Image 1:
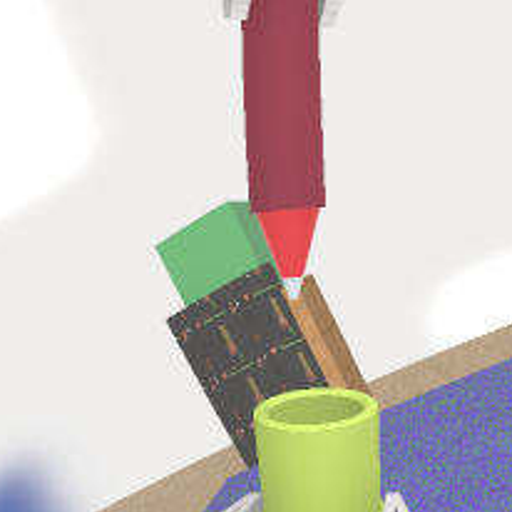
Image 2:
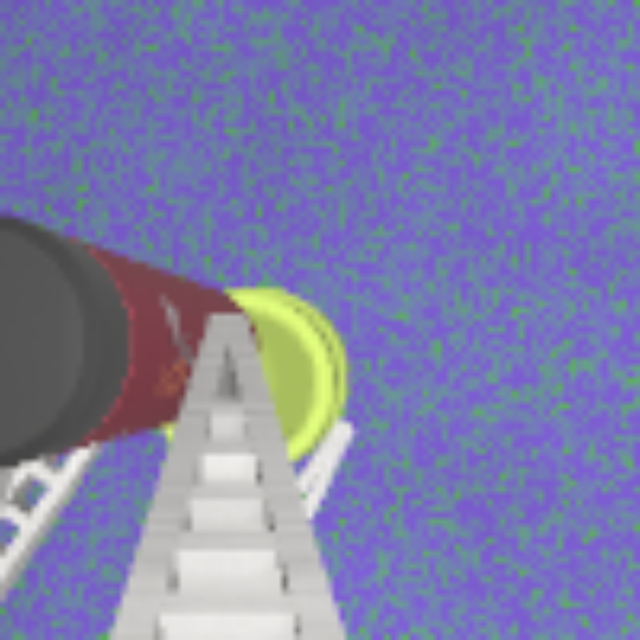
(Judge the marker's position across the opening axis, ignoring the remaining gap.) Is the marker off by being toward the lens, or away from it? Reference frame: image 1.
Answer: Away from the lens, 4.3 mm.
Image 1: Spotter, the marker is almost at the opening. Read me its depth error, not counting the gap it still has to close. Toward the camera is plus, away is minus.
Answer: -4.3 mm
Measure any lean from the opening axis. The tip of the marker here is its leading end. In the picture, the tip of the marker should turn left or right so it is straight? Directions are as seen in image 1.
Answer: left
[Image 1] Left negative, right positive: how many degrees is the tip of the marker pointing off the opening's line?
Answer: 2°
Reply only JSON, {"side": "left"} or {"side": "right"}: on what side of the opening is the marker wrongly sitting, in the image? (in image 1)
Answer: {"side": "left"}
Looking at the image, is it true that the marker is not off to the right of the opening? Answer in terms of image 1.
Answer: Yes
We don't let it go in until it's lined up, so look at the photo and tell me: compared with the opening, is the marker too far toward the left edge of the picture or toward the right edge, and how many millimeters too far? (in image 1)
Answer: Toward the left edge, 3.4 mm
